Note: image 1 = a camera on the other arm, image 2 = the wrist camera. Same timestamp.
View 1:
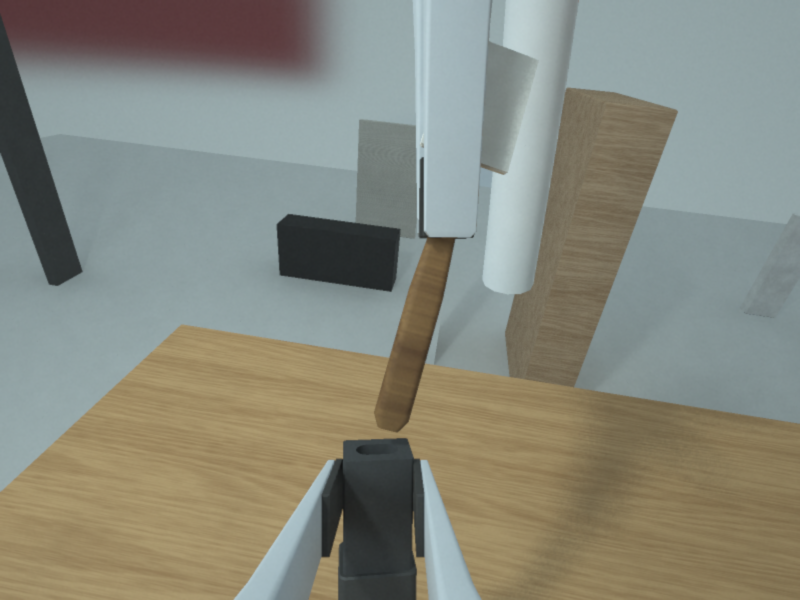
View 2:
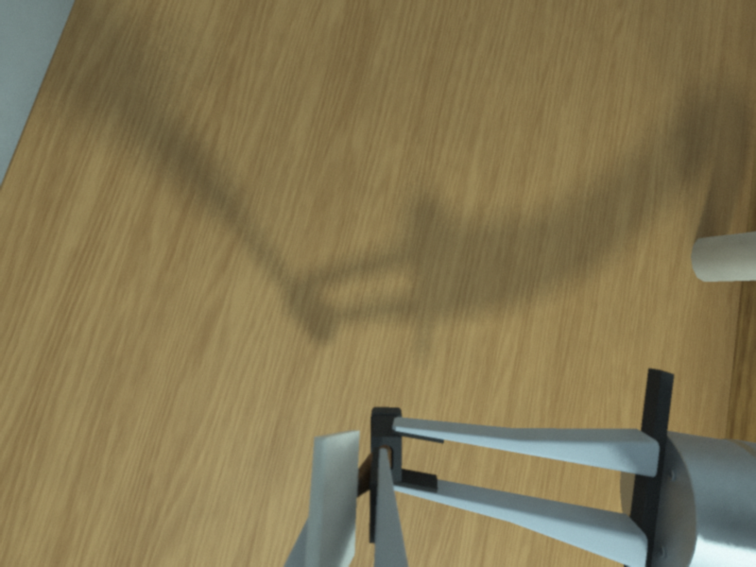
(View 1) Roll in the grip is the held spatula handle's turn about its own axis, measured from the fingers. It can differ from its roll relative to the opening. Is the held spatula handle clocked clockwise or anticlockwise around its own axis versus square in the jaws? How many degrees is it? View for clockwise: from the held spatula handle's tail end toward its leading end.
0.8° clockwise
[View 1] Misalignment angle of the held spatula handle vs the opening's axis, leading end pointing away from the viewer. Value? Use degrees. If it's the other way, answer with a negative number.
-7.2
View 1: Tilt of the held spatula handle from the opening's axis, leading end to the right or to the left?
Left
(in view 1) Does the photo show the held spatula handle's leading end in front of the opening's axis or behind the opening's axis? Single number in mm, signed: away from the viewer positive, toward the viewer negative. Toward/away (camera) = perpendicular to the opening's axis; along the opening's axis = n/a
0.5
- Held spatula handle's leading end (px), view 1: (387,429)
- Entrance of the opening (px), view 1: (377,449)
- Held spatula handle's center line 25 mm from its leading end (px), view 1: (409,352)
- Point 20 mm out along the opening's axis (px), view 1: (377,387)
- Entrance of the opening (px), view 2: (386,459)
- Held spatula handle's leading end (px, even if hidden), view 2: (385,457)
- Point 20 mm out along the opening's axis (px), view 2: (386,477)
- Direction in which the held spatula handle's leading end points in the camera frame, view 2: [0.12, 0.30, 0.95]
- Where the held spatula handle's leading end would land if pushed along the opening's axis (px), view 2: (385,452)
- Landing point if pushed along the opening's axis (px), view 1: (387,448)
